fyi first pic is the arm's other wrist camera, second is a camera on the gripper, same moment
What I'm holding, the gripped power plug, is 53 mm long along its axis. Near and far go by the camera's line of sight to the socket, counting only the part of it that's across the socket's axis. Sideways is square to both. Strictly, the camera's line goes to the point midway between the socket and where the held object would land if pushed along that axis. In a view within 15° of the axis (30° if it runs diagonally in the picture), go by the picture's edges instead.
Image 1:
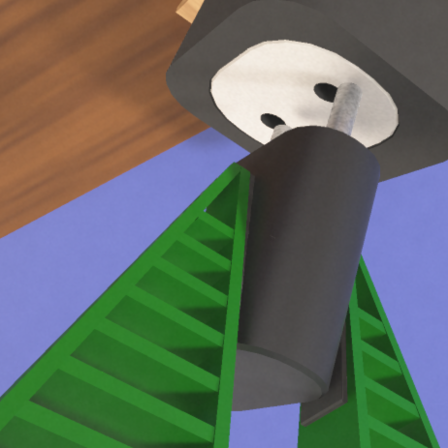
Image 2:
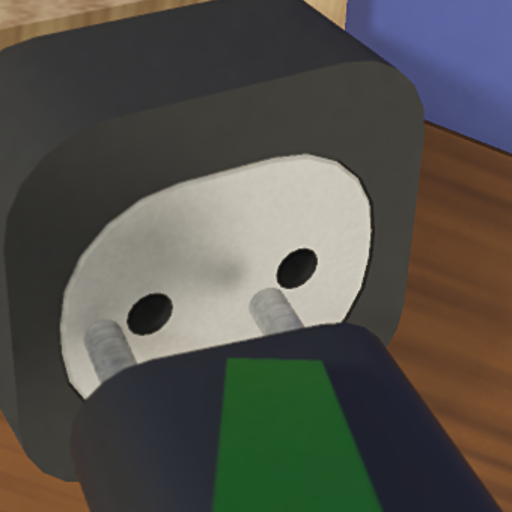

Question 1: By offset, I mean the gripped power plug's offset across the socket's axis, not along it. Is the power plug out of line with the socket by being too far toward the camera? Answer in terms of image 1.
Yes

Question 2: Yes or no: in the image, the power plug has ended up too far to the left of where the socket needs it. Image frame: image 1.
No

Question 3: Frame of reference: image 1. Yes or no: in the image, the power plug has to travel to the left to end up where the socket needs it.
Yes

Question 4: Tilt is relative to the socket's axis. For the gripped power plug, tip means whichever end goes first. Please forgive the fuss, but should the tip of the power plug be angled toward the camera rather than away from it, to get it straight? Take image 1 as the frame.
Yes

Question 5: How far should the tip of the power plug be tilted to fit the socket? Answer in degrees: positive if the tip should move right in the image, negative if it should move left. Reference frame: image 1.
+3°
